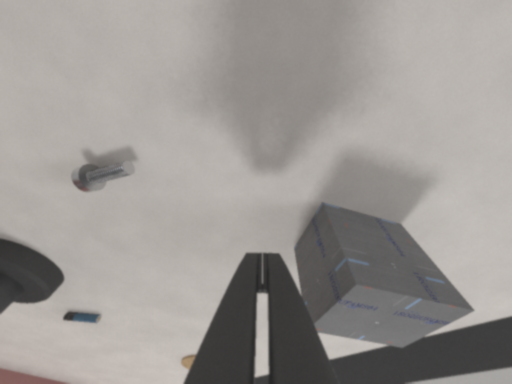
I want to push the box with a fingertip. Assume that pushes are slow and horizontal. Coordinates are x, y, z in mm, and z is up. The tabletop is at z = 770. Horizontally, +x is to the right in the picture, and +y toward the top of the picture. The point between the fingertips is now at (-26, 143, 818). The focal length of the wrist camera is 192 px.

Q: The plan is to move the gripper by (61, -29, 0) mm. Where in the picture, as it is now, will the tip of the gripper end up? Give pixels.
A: (353, 285)

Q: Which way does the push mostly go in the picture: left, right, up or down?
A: right

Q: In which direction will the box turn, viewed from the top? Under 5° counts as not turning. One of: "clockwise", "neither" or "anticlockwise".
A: neither

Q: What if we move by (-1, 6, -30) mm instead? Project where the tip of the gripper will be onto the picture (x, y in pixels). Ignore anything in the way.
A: (261, 213)

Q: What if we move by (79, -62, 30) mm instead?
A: (386, 361)

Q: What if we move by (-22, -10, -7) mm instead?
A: (228, 253)
